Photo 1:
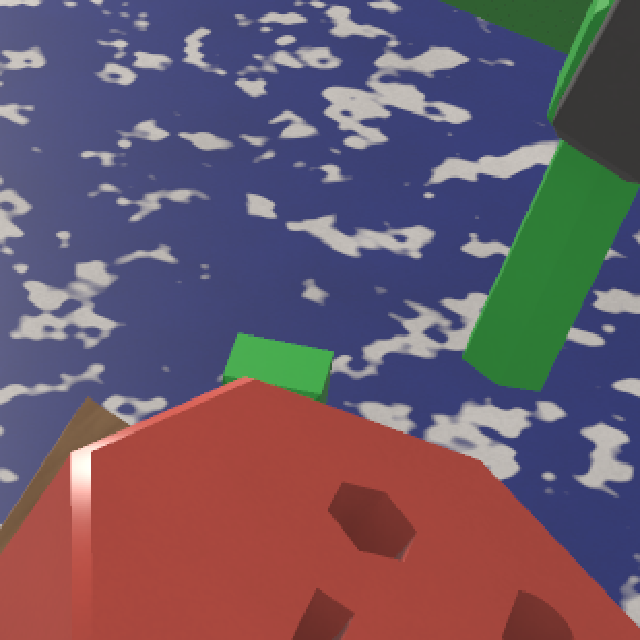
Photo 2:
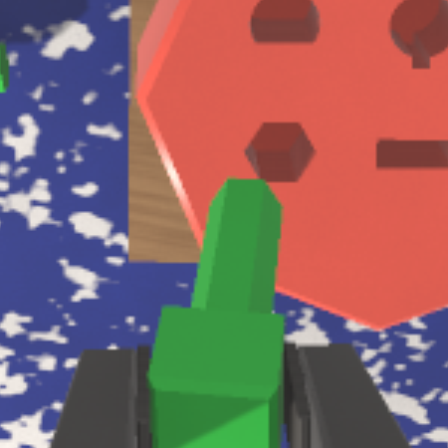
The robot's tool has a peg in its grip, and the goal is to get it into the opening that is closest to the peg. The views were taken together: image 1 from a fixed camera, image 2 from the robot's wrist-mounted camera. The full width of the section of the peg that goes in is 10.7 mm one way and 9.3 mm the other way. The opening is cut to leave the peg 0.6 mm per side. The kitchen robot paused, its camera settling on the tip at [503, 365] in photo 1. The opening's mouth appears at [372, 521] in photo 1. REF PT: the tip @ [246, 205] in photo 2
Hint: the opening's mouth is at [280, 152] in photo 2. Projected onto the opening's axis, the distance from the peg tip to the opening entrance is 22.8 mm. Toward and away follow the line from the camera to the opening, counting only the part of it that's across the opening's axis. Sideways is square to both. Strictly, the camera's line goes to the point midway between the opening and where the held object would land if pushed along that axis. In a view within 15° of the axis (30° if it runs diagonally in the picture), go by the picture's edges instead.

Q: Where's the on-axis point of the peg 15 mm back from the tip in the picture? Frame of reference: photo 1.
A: [557, 251]
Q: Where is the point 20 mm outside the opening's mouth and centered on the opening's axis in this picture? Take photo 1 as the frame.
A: [465, 408]
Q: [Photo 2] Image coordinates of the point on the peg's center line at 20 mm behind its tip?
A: [233, 295]
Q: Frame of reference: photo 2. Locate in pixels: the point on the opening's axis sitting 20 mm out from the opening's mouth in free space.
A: [293, 205]
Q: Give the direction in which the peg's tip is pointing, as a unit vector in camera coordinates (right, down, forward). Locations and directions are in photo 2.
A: [0.16, -0.42, 0.89]
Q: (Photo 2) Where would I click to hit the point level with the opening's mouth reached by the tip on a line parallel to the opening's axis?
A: [236, 144]
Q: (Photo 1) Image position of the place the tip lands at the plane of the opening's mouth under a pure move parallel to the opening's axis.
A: [398, 493]
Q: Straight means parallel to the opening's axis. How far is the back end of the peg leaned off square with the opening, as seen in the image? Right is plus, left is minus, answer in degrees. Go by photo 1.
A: -13°
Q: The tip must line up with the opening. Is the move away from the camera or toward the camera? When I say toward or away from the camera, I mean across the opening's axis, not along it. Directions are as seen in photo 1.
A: toward
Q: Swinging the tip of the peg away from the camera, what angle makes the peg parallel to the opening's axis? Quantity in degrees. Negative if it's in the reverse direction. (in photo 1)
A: 7
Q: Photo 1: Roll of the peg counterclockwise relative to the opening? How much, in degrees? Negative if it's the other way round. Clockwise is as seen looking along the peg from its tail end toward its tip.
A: 2
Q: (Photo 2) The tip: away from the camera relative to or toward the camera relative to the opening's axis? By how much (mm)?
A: 3 mm toward
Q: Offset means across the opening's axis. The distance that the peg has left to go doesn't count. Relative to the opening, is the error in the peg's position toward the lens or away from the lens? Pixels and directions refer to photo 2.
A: Toward the lens
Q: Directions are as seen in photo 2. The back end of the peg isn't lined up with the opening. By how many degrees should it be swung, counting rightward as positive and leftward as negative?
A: +11°
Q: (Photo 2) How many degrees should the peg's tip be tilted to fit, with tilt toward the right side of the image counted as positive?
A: -11°
